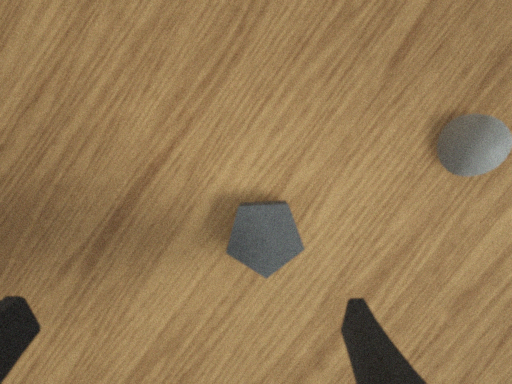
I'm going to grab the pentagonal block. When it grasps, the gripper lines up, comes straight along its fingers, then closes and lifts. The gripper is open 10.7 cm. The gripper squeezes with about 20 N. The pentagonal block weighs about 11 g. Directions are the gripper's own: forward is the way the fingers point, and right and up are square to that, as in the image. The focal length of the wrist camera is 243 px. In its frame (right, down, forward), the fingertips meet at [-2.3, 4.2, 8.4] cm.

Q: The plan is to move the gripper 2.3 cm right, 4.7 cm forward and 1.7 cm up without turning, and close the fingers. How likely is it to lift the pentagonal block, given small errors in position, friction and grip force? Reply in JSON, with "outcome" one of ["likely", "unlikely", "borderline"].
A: {"outcome": "likely"}

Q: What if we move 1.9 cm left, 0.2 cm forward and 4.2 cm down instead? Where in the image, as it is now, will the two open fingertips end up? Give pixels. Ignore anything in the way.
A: [31, 374] and [282, 376]

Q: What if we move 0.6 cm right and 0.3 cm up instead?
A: [48, 306] and [364, 307]

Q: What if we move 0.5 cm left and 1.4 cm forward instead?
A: [50, 280] and [319, 282]

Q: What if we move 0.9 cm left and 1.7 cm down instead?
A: [25, 343] and [311, 345]

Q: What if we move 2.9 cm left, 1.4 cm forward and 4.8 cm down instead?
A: [34, 354] and [257, 355]
